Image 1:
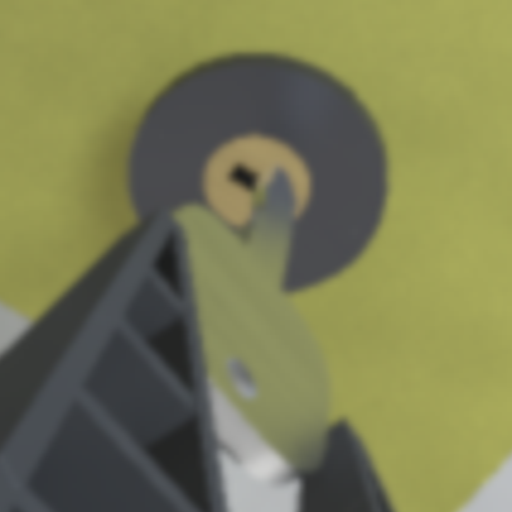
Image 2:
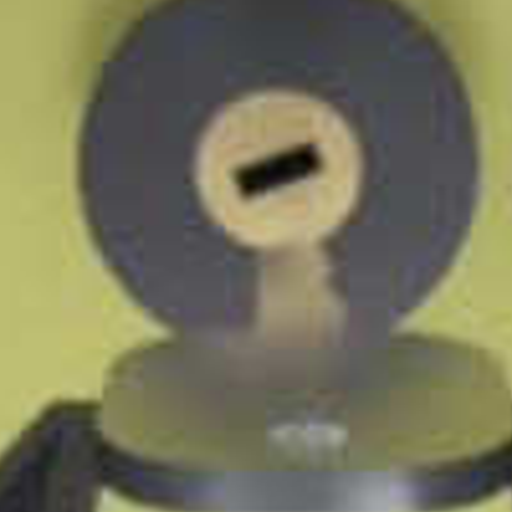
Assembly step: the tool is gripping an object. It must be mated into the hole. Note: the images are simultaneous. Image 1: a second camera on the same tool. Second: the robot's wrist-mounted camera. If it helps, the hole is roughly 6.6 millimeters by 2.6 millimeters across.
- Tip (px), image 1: (276, 174)
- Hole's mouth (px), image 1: (256, 184)
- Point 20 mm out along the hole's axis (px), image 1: (237, 271)
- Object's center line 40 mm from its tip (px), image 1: (231, 372)
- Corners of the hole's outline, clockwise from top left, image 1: (238, 161), (287, 190), (275, 207), (226, 178)
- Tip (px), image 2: (301, 252)
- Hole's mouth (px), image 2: (278, 170)
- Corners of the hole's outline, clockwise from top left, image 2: (230, 170), (313, 138), (326, 170), (243, 201)
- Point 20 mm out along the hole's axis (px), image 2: (275, 245)
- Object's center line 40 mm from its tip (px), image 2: (307, 446)
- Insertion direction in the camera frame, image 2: [0.00, -0.26, 0.97]
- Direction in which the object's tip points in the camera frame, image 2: [-0.01, -0.26, 0.97]
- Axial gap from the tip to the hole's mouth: 5.4 mm
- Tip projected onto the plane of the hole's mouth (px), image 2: (301, 231)
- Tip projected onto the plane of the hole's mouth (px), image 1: (280, 152)

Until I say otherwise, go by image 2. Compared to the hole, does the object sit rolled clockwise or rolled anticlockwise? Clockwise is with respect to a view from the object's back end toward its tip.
Clockwise

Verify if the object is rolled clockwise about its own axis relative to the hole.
Yes

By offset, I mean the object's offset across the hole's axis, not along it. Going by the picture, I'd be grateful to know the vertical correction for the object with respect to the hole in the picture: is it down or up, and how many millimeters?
Up, 4.7 mm

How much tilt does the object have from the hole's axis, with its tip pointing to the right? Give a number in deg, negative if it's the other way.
-1

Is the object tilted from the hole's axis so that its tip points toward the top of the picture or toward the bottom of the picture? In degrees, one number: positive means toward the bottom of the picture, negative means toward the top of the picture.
0
